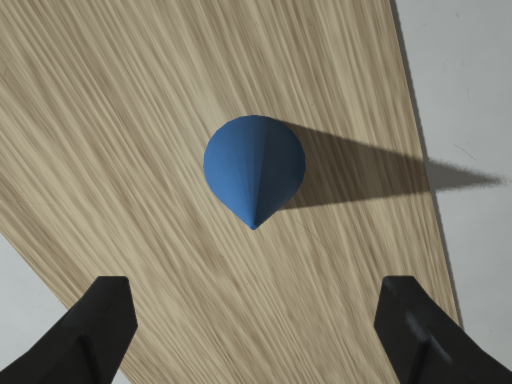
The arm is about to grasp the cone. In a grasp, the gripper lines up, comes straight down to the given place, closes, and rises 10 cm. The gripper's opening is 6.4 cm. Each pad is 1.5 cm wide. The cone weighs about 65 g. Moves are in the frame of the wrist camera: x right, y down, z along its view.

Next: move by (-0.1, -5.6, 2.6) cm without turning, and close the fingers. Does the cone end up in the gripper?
No

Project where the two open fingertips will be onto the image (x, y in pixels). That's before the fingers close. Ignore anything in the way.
(163, 117) and (344, 117)

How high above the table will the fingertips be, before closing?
5.9 cm

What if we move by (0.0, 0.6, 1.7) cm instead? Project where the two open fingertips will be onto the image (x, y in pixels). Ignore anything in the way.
(156, 299) and (354, 299)

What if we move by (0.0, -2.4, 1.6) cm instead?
(155, 206) and (356, 206)

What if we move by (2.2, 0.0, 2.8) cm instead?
(229, 272) and (405, 272)

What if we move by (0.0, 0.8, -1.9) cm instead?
(94, 377) and (416, 376)

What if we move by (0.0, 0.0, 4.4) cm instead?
(178, 262) and (333, 262)

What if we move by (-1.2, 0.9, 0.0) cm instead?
(89, 337) and (332, 337)

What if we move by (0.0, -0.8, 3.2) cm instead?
(170, 248) and (340, 248)

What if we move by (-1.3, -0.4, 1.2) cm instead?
(109, 274) and (319, 274)
